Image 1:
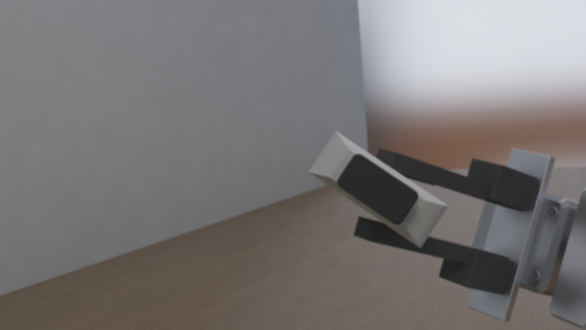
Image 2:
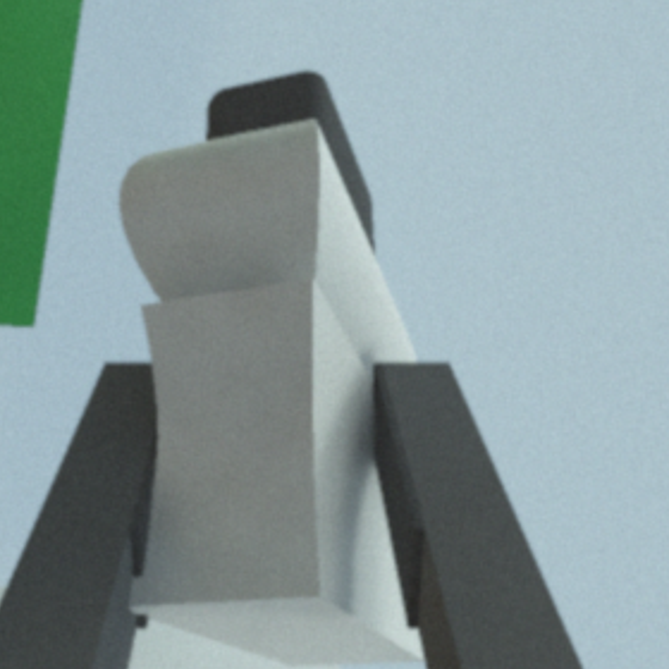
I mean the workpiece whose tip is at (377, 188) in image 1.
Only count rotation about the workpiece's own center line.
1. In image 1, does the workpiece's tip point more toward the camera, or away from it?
toward

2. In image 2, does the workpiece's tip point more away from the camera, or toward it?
away

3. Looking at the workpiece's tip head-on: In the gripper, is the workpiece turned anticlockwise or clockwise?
clockwise

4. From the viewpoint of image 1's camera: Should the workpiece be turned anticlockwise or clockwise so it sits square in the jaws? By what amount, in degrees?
18° anticlockwise
